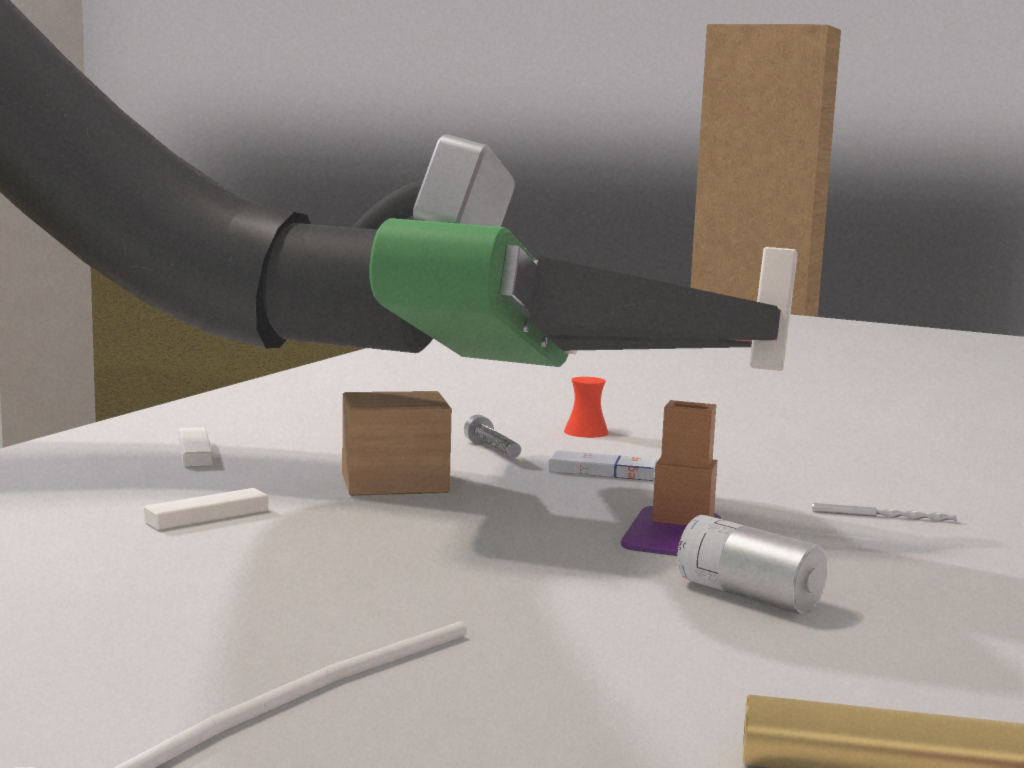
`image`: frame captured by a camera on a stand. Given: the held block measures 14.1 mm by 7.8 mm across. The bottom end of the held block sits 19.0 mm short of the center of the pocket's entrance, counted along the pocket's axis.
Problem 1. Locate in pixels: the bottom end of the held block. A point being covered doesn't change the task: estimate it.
(766, 368)
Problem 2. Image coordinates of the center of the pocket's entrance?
(690, 405)
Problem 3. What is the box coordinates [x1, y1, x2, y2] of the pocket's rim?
[672, 402, 708, 408]
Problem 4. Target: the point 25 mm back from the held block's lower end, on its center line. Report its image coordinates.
(773, 311)
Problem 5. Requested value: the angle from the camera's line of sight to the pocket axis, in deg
78
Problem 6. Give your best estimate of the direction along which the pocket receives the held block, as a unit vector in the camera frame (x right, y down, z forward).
[-0.03, 0.98, 0.20]
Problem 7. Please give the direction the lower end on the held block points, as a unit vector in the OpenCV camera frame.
[-0.15, 0.98, -0.13]
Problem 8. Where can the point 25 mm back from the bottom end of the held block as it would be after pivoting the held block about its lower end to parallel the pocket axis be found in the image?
(770, 310)
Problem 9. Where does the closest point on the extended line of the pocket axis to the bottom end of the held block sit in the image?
(693, 362)
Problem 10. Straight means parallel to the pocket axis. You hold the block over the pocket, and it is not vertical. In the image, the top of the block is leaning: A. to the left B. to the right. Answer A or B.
B
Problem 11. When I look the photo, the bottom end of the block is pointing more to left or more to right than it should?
left
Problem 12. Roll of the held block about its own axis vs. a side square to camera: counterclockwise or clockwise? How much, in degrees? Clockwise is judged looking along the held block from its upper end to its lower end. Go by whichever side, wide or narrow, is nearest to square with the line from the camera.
5° clockwise
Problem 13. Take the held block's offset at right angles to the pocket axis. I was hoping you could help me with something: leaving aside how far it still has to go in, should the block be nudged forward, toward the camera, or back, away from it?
back
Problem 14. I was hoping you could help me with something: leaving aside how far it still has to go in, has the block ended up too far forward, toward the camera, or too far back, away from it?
forward
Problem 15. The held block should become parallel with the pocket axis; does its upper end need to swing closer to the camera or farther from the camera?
Closer
